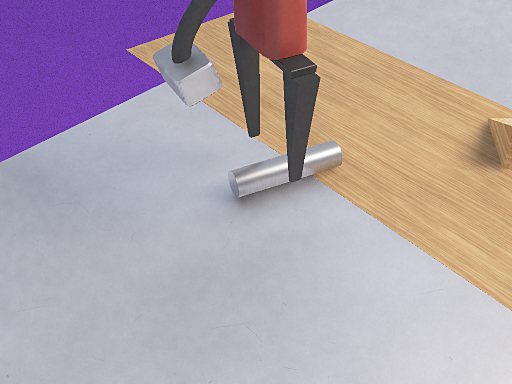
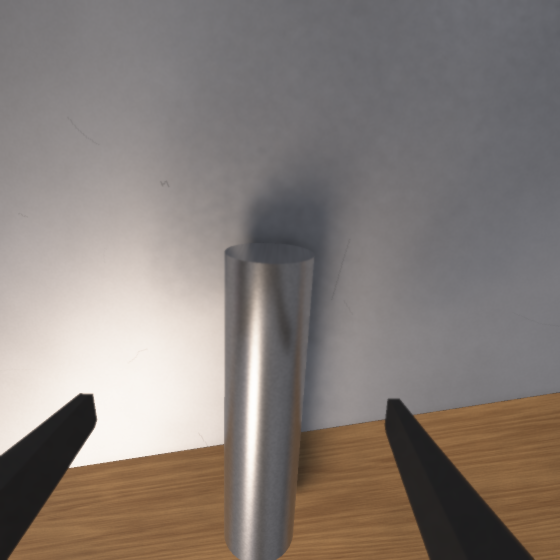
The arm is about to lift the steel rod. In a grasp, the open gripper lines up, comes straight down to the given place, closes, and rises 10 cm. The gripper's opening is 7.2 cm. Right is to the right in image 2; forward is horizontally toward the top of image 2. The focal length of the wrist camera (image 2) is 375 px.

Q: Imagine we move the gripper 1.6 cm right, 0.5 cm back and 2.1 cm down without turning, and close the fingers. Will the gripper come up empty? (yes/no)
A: no

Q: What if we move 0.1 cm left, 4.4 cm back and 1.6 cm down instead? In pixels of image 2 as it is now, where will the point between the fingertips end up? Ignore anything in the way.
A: (246, 493)
